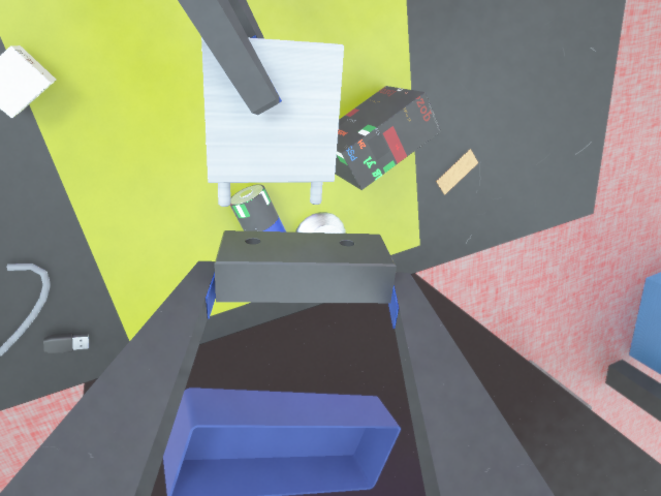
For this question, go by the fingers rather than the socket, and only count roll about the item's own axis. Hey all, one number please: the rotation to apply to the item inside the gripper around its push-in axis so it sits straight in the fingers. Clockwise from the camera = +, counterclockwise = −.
18.0°
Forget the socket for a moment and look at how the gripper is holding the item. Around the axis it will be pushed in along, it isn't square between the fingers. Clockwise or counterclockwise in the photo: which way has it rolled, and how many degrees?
counterclockwise, 18.0 degrees
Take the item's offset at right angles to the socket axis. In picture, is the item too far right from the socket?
No
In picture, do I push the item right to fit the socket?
Yes
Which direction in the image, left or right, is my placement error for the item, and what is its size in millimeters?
Left, 11.9 mm
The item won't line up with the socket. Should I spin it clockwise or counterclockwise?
Spin it 8.7° clockwise.
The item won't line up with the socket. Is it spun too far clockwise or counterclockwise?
It's spun 8.7° too far counterclockwise.
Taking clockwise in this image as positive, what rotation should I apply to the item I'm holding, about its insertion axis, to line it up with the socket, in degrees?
+8.7°
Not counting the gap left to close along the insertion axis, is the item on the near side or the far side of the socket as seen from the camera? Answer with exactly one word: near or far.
far
